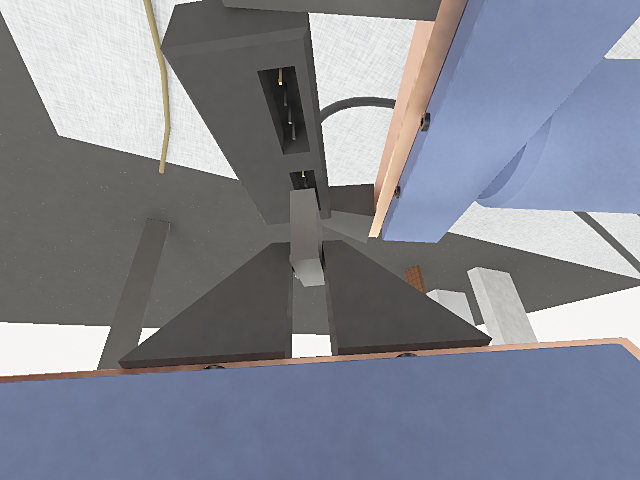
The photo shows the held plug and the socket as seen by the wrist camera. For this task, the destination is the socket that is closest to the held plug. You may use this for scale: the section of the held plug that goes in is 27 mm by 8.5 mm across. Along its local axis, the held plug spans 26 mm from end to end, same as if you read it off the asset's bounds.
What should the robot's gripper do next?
It's lined up and straight, so slide it straight in.

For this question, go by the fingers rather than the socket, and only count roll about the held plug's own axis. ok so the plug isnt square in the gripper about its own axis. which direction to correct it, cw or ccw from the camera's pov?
cw

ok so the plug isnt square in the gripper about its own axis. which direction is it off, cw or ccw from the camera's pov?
ccw

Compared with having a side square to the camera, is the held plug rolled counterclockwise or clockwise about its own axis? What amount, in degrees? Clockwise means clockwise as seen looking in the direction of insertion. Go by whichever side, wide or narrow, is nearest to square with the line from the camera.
Counterclockwise, 7 deg
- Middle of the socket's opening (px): (306, 193)
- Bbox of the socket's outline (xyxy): [288, 169, 321, 212]
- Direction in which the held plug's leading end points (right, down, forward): [-0.06, -0.90, 0.43]
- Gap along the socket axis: 8 mm
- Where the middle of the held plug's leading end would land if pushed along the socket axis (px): (306, 193)
